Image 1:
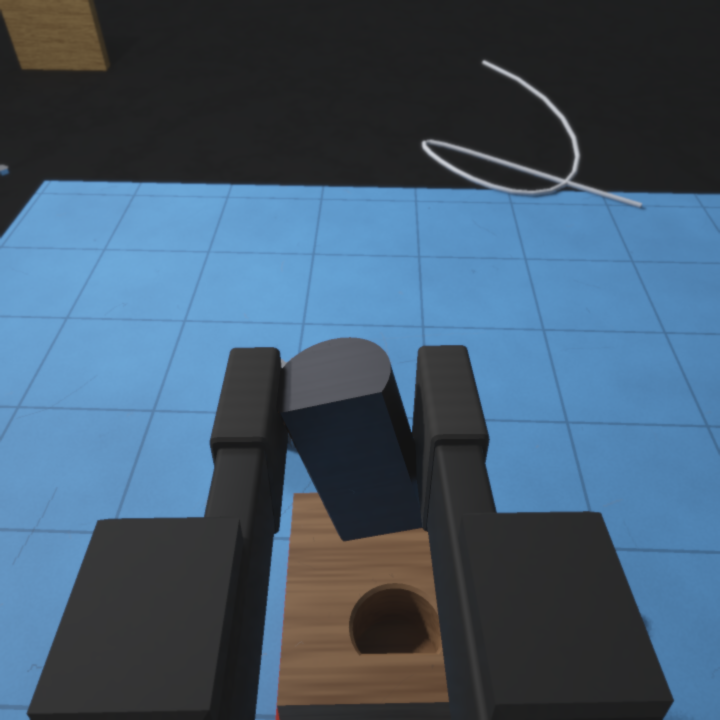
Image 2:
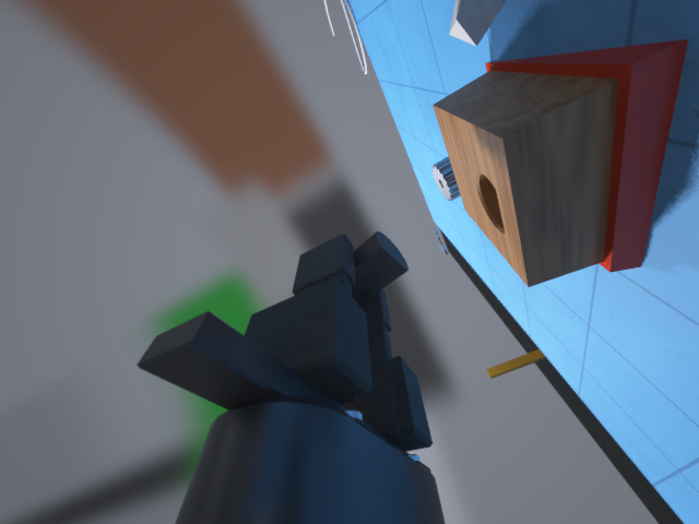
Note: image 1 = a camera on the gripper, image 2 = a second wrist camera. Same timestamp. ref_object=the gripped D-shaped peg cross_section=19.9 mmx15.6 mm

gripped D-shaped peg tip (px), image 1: (382,510)
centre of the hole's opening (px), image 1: (397,626)
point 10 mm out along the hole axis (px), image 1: (398,602)
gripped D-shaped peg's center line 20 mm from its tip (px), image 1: (356,444)
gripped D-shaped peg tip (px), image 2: (392,250)
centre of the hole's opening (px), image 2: (490,203)
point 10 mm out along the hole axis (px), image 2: (461,217)
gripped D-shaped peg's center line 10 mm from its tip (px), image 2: (373,265)
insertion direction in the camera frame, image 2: [0.87, -0.40, -0.29]
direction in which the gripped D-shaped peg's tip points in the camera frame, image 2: [0.71, -0.58, -0.39]
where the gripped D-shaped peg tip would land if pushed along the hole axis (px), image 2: (488,208)
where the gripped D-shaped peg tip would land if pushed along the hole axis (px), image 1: (379,611)
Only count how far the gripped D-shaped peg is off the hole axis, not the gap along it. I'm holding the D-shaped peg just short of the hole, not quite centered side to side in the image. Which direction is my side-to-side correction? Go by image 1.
Rightward.
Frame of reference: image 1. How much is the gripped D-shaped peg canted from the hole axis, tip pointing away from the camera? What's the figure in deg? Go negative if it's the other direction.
4.0
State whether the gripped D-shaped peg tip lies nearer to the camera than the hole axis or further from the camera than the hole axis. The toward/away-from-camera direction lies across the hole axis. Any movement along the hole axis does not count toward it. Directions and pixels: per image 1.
further
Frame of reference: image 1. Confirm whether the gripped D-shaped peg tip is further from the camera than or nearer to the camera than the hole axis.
further
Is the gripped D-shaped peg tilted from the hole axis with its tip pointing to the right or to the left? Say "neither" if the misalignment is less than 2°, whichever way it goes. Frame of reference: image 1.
right
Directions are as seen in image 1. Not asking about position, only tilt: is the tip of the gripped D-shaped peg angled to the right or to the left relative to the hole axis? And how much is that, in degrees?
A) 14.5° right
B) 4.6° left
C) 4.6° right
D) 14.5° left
A
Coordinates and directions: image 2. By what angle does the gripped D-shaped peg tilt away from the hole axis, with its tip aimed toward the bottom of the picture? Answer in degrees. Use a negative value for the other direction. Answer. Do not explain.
-13.3
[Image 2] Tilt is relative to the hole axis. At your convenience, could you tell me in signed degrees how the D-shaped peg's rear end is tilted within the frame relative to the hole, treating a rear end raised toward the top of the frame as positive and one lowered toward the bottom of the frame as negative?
-13.3°
